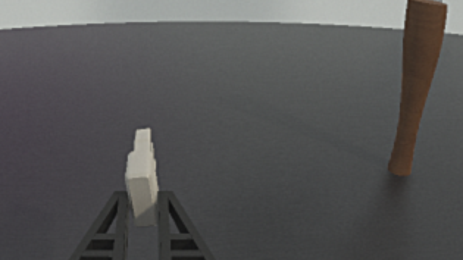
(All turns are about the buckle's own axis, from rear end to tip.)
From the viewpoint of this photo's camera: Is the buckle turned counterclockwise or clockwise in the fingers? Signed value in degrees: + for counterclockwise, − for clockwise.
8
